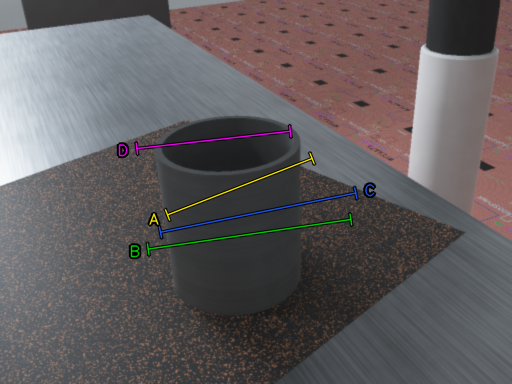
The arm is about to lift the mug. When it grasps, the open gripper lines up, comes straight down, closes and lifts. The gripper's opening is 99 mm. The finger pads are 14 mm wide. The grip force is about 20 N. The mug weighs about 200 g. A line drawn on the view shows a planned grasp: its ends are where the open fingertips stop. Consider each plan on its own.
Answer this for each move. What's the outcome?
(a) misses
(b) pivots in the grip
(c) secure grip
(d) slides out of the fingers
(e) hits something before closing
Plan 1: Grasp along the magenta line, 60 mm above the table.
c
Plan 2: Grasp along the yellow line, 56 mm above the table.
c
